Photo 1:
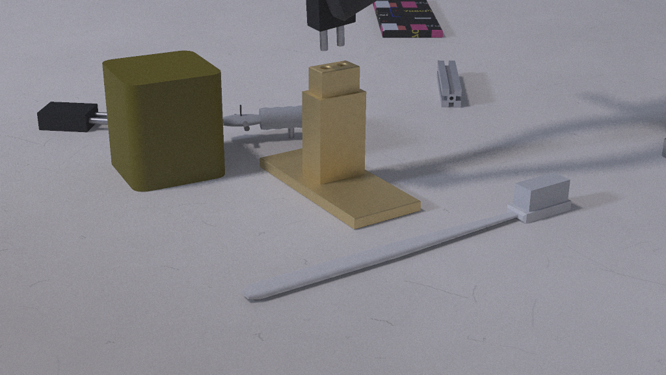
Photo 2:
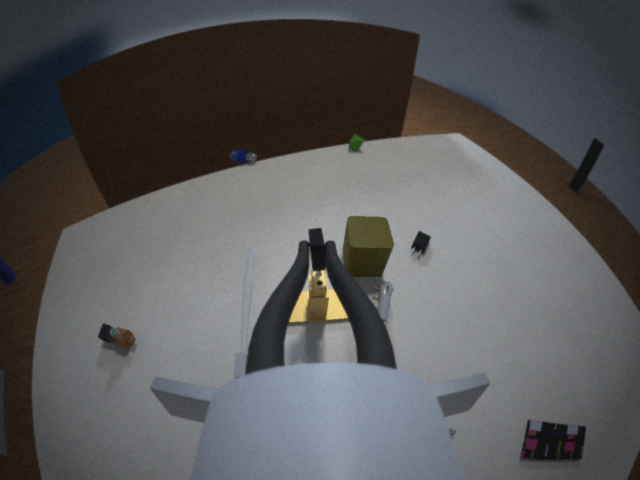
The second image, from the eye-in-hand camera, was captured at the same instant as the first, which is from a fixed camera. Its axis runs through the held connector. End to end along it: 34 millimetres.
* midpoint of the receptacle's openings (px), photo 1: [334, 66]
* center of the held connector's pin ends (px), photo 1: [332, 47]
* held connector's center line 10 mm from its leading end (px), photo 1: [331, 23]
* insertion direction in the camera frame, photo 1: [-0.01, 0.92, 0.40]
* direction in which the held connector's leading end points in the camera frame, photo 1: [0.04, 0.87, 0.49]
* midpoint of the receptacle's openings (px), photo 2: [319, 278]
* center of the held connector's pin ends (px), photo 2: [318, 270]
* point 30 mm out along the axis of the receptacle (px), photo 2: [320, 253]
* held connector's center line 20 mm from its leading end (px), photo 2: [317, 252]
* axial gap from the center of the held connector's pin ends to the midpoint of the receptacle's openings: 8.1 mm
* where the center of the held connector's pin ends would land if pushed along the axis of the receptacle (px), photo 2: [318, 277]
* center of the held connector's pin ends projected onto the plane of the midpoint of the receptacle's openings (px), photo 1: [332, 67]
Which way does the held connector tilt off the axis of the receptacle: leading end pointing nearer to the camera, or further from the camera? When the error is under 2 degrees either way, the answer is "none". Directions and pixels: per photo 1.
further
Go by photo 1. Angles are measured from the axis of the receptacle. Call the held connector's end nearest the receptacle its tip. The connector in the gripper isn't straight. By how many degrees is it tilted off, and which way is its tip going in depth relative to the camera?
6°, tip away from the camera
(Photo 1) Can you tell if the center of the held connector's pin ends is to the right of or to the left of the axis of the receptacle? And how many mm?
0.8 mm left
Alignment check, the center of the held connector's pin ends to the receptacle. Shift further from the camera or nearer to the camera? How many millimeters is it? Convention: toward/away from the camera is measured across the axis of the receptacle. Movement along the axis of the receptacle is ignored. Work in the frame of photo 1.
1.3 mm further
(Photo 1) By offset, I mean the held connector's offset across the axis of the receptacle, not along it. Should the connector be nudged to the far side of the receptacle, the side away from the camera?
Yes
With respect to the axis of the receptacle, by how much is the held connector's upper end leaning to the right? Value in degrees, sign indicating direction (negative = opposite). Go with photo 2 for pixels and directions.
-4
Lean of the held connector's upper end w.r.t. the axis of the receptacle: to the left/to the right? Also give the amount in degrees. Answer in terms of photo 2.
4 degrees left
